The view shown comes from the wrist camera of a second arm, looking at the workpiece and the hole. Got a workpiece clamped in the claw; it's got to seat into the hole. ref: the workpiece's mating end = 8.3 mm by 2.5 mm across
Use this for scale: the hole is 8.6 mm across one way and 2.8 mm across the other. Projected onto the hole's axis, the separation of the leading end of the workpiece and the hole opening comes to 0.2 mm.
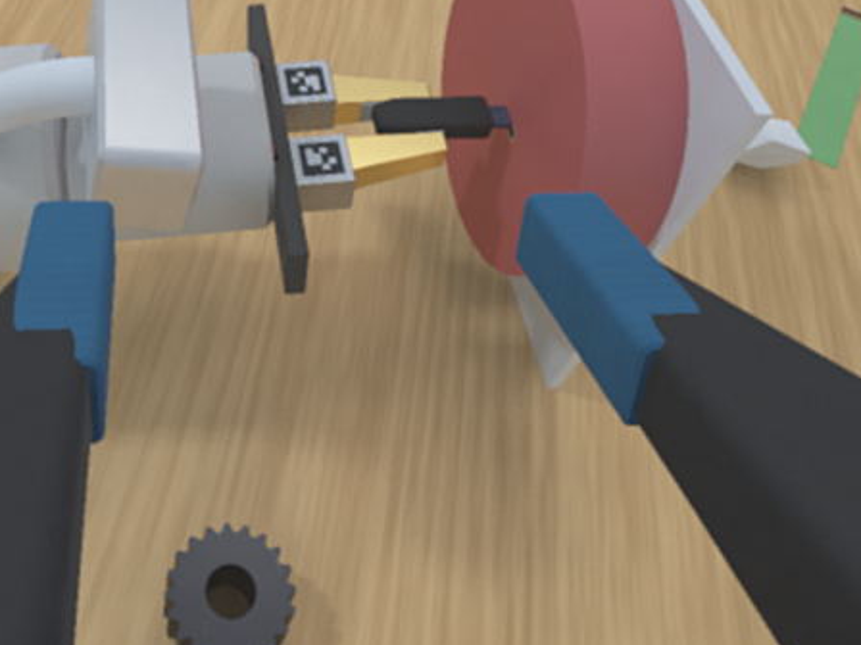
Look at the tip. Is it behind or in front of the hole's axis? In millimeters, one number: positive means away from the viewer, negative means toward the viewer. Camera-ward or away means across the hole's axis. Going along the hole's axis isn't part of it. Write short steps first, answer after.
Tip at (508, 116), hole at (509, 126)
Gap along the axis ≈ 0.2 mm
Pushed straight in, it lands at (508, 116)
Its miss has a component of 0.6 px away from the viewer
Scale that way ≈ 1.38 px/mm
Offset = 0.6 / 1.38 = 0.4 mm
So: 0.4
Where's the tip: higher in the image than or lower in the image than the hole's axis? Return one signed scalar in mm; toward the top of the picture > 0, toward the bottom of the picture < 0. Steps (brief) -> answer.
Tip at (508, 116), hole at (509, 126)
Gap along the axis ≈ 0.2 mm
Pushed straight in, it lands at (508, 116)
Its miss has a component of 10.2 px toward the top of the picture
Scale that way ≈ 3.29 px/mm
Offset = 10.2 / 3.29 = 3.1 mm
So: 3.1
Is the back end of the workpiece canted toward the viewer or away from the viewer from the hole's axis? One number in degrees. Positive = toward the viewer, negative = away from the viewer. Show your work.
If it were straight, the workpiece would be seen about 67° from end-on
It's seen about 66° from end-on
Its back end leans 67 - 66 = 1° toward the viewer, so its tip points away from the viewer
So: 1
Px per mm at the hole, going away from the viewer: 1.4
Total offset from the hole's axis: 3.1 mm
